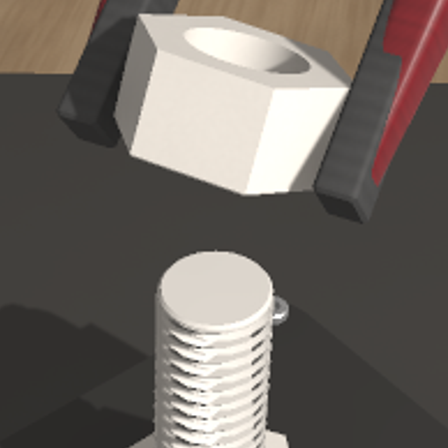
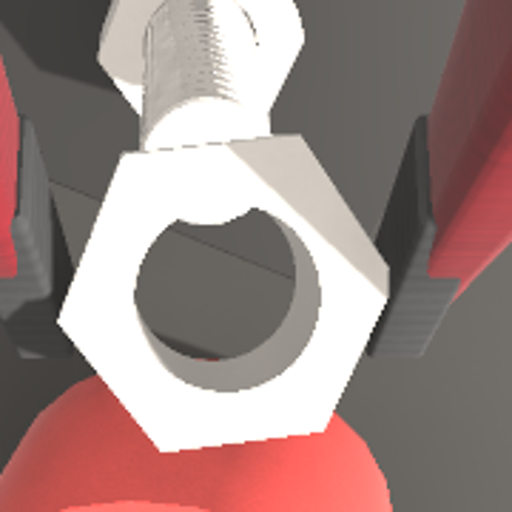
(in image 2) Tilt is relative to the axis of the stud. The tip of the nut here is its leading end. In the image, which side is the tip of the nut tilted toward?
Left

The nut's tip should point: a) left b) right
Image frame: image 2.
b

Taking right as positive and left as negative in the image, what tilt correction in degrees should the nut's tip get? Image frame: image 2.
5°

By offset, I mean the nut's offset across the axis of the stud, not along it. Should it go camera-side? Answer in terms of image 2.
Yes.

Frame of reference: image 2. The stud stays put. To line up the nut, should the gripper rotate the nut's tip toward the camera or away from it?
Rotate the tip 23° toward the camera.

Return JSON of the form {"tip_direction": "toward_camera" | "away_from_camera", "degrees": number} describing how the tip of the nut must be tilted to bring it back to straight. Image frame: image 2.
{"tip_direction": "toward_camera", "degrees": 23}

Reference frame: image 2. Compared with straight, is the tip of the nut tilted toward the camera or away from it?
The tip is tilted 23° away from the camera.
